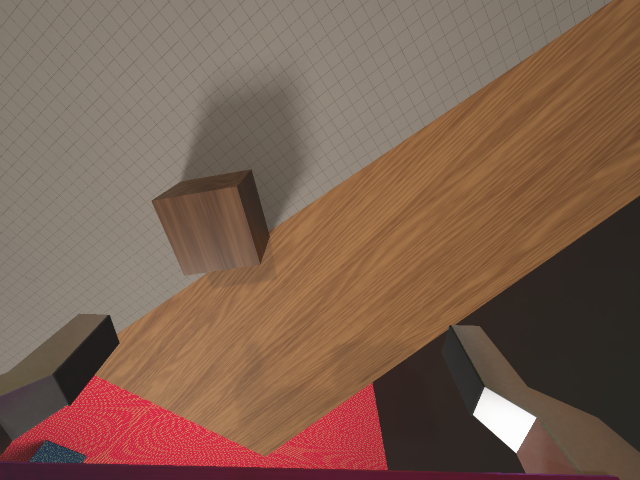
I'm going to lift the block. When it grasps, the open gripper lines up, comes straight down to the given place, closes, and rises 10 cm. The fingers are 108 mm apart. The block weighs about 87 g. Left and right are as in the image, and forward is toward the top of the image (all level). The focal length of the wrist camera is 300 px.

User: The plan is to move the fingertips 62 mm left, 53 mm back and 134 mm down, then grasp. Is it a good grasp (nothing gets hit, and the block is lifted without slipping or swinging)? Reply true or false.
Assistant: false

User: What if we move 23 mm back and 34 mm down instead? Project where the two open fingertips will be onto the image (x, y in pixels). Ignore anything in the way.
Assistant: (175, 315) and (408, 322)

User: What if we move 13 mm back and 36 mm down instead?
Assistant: (172, 294) and (410, 301)

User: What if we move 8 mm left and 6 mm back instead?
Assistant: (96, 343) and (417, 352)

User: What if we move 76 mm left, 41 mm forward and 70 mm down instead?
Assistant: (17, 156) and (247, 165)
